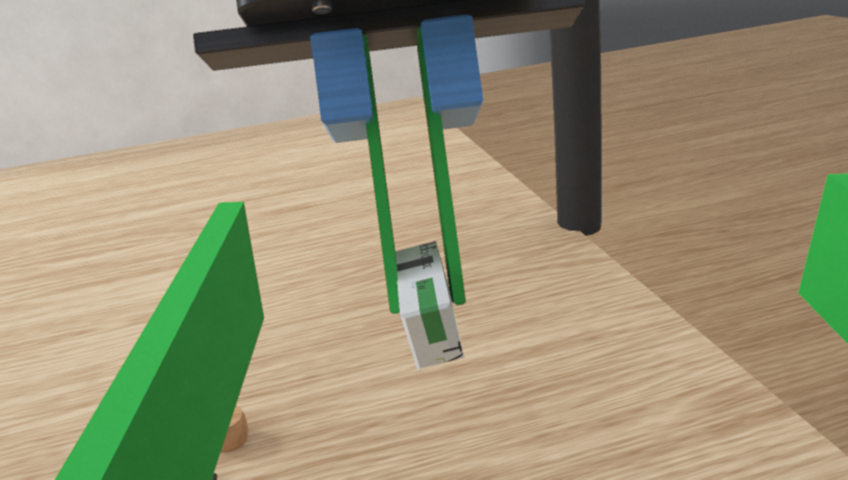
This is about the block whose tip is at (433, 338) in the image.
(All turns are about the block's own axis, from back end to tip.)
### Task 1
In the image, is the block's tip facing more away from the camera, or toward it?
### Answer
Toward
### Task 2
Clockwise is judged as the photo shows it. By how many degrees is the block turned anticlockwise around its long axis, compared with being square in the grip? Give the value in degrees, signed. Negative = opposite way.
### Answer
8
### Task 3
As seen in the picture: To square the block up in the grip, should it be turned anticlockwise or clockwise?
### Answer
Clockwise
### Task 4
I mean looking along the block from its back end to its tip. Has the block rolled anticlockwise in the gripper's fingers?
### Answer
No
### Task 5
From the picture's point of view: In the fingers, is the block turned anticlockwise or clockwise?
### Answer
Anticlockwise
